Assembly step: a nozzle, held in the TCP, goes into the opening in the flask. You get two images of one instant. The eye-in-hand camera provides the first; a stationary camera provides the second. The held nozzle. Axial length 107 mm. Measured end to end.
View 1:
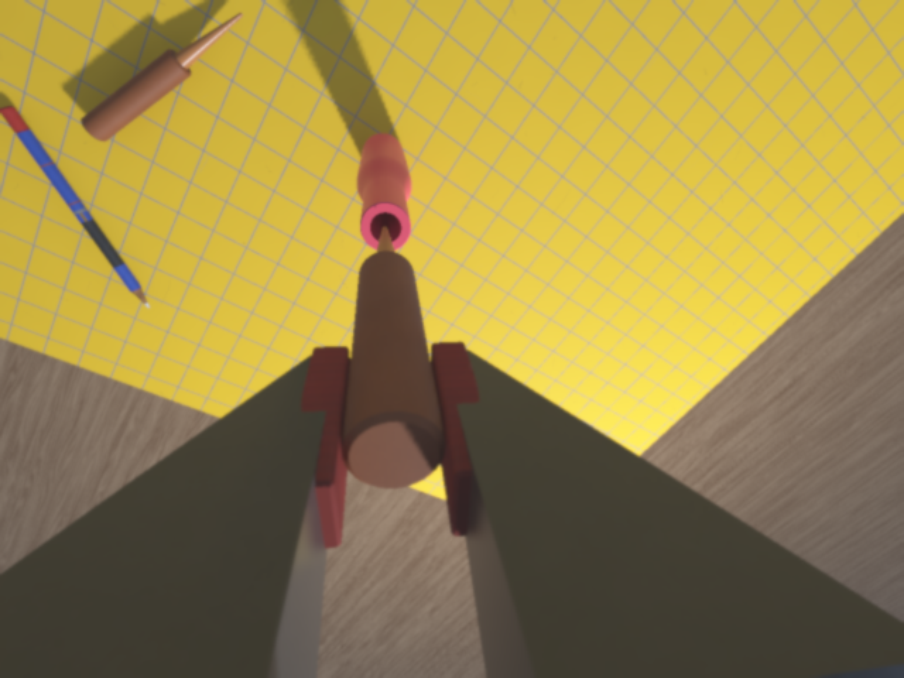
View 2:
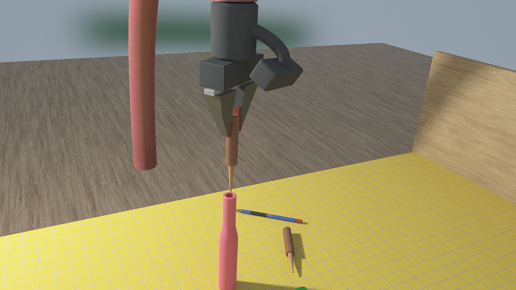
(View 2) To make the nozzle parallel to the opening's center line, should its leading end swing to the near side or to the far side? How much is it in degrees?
near side, 1°
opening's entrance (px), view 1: [385, 228]
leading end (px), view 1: [384, 229]
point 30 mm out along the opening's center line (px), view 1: [386, 259]
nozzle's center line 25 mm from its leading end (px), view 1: [385, 254]
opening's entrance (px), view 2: [229, 195]
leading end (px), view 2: [230, 192]
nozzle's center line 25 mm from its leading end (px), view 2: [231, 175]
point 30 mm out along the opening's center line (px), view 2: [230, 174]
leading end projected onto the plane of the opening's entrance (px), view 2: [230, 195]
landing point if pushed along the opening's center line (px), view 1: [384, 225]
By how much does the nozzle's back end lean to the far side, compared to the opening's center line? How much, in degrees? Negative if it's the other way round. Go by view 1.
-1
